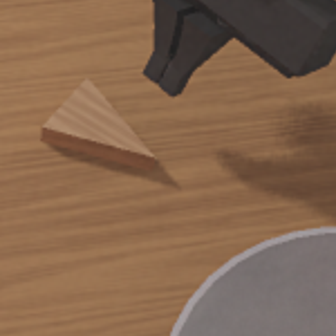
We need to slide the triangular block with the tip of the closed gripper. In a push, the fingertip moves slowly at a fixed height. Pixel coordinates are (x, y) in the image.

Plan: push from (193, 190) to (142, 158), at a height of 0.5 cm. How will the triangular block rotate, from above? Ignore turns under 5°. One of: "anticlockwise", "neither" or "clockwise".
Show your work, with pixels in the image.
In the image, it goes mostly left.
The center of mass is at (93, 127).
The push's line passes through the center of mass.
Pushing left, through the center of mass, slides it with almost no turn.
Answer: neither
